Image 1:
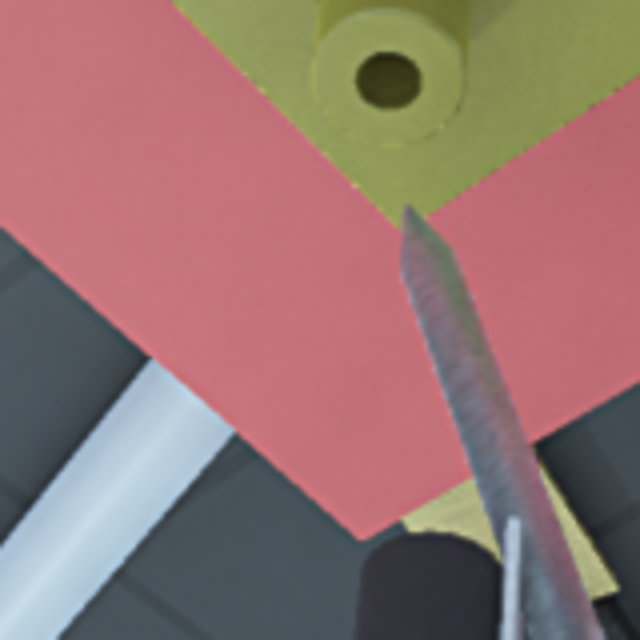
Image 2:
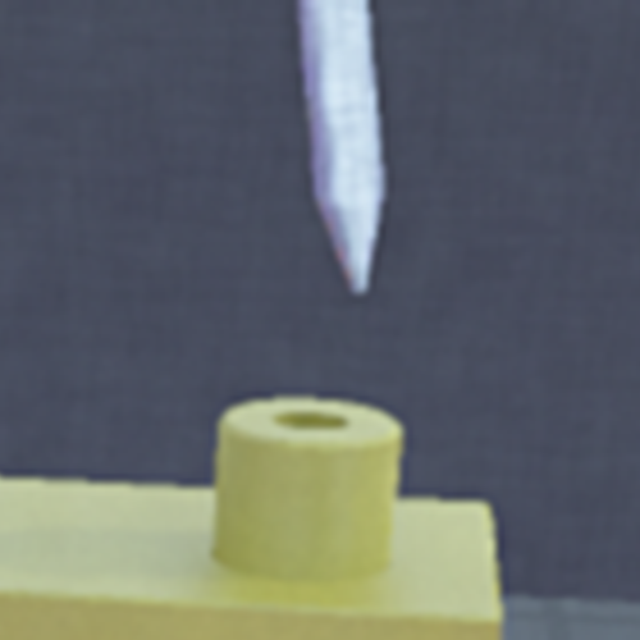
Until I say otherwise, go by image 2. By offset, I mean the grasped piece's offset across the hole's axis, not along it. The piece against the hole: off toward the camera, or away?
away
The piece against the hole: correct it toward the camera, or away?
toward the camera
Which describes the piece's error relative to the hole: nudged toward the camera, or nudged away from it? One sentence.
It's nudged away from the camera.
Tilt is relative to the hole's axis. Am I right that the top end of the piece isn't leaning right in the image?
Yes
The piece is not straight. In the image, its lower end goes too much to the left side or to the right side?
right
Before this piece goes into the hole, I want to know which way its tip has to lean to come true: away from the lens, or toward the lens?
Away from the lens
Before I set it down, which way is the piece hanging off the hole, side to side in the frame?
Right
